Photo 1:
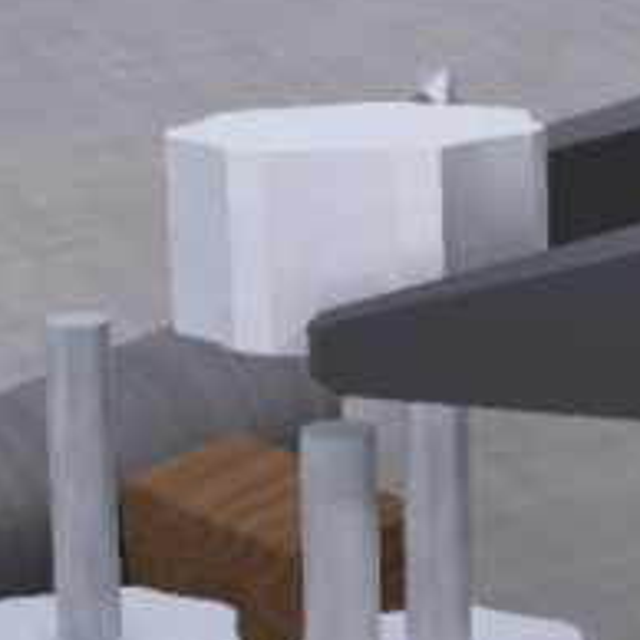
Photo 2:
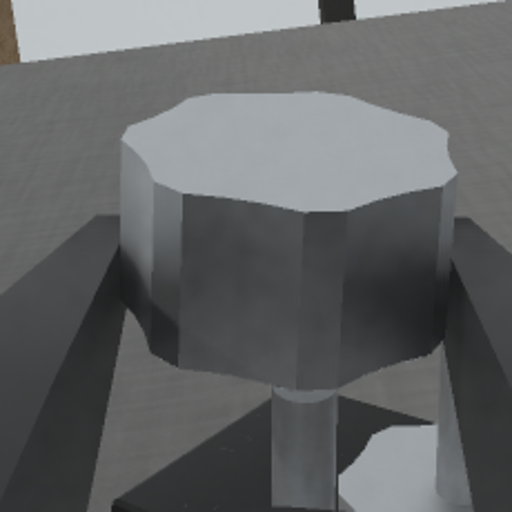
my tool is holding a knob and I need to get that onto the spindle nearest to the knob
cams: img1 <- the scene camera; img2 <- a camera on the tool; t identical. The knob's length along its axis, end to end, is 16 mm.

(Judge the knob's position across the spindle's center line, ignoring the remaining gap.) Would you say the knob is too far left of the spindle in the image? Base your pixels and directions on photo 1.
No
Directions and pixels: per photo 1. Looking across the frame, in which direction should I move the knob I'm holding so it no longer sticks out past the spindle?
To the left.
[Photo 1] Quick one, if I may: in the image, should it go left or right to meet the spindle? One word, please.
left
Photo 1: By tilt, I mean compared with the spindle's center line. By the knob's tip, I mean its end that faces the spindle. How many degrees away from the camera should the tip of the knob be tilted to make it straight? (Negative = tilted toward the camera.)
1.9°
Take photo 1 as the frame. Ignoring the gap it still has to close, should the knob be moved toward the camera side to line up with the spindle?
No
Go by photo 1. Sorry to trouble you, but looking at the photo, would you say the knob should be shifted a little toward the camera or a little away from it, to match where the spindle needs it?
away
